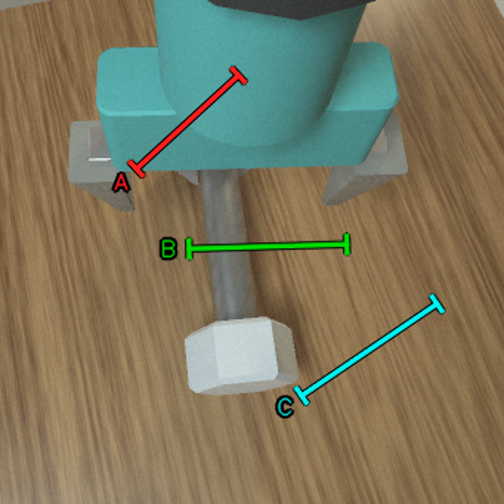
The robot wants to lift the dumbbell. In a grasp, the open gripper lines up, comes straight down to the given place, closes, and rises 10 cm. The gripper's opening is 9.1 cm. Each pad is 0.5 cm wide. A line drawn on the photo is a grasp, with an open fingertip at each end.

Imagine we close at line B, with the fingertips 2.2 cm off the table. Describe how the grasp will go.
It's held firmly, and lifts cleanly.
